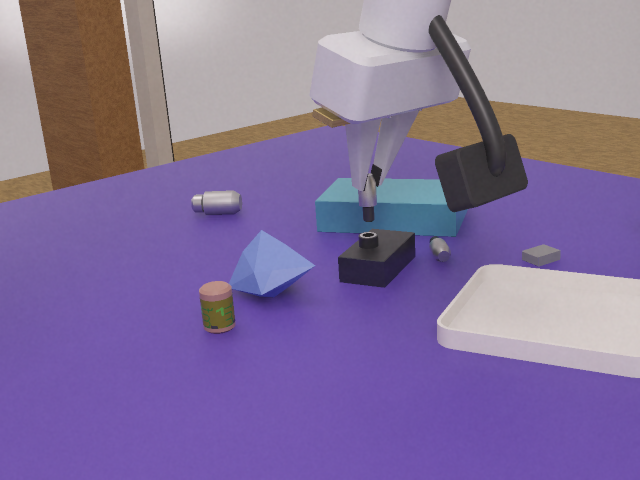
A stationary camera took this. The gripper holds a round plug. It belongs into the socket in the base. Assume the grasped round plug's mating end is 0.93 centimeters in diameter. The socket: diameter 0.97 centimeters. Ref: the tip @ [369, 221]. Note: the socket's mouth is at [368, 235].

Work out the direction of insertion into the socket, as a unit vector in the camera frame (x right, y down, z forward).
[0.07, 0.94, 0.33]
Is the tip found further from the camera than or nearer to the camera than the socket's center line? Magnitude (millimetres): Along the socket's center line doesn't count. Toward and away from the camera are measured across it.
Unclear from this view: probably between 0.0 mm and 11.0 mm further. A closer look or another angle would help.
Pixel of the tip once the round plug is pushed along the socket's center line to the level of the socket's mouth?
[369, 232]
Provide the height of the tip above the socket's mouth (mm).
9.6
